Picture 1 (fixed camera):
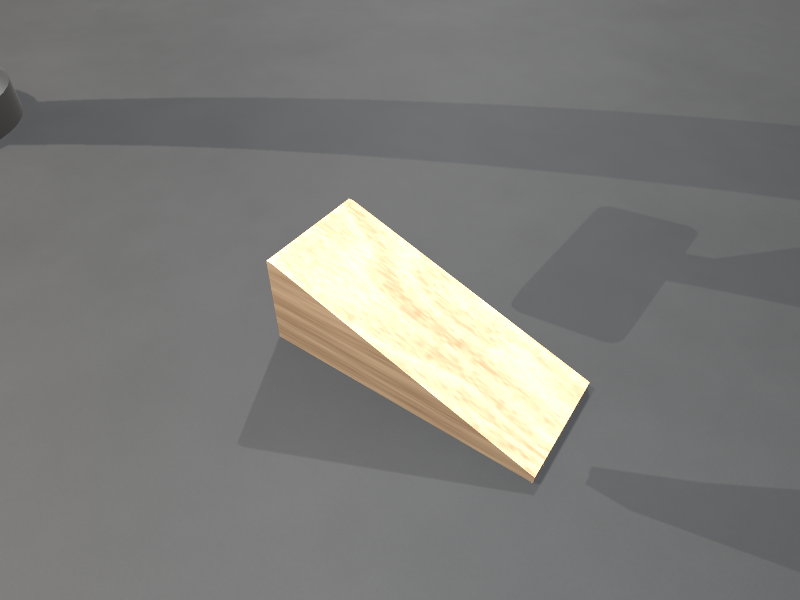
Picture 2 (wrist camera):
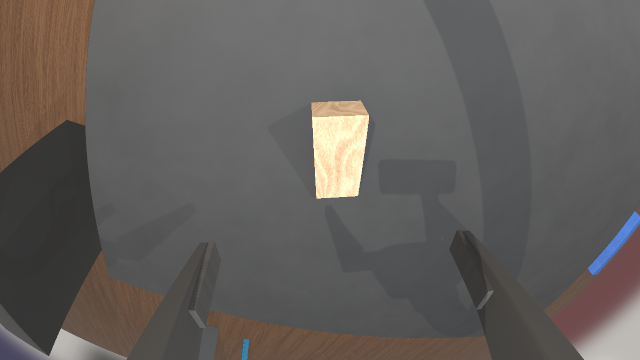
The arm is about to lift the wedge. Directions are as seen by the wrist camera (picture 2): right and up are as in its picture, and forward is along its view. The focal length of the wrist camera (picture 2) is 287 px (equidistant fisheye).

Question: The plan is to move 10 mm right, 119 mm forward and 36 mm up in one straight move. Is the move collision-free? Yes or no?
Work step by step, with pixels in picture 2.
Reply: Path of the gripper's tip: [339, 248] to [342, 167]
Height above the table: 155 mm to 37 mm
Nothing is in the way.
Answer: Yes
